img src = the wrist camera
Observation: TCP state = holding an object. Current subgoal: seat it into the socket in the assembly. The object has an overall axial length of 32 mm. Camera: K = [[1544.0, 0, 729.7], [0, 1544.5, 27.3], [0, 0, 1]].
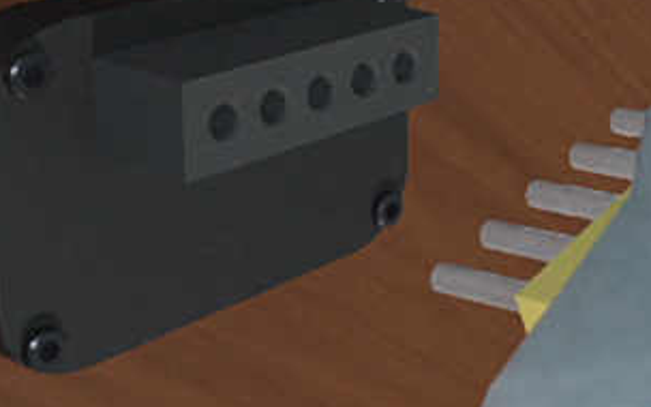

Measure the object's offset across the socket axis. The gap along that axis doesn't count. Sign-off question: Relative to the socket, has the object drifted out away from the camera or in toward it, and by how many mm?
In toward the camera, 9.8 mm
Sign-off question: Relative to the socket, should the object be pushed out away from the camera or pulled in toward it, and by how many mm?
Out away from the camera, 9.8 mm
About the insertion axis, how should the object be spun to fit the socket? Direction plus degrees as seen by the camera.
CW 18°
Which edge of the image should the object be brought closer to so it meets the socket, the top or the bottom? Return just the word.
top
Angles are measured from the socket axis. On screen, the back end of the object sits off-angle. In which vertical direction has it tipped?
Up
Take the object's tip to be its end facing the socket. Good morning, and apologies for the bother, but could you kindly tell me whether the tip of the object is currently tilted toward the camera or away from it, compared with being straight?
Away
